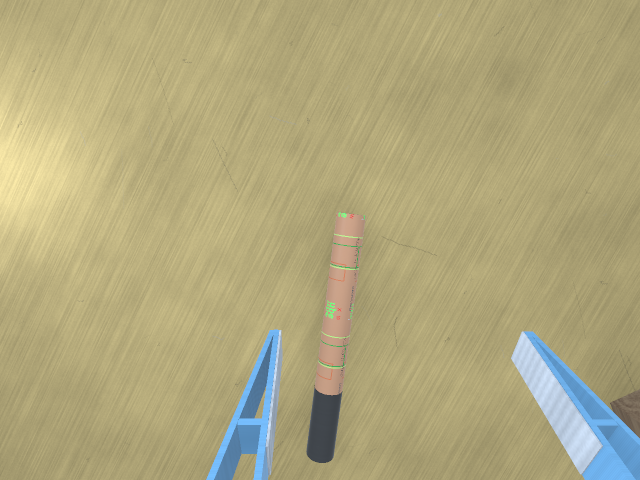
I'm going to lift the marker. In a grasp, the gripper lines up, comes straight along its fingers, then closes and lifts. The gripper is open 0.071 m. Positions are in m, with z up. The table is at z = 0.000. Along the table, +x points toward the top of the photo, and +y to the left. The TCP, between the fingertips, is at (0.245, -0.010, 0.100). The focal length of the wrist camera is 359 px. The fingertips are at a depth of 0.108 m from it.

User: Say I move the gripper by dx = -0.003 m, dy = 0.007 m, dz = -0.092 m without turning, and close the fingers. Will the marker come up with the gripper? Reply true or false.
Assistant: true

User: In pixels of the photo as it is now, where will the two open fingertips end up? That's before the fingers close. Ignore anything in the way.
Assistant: (282, 286) and (410, 287)

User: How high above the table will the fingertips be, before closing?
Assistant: 0.008 m
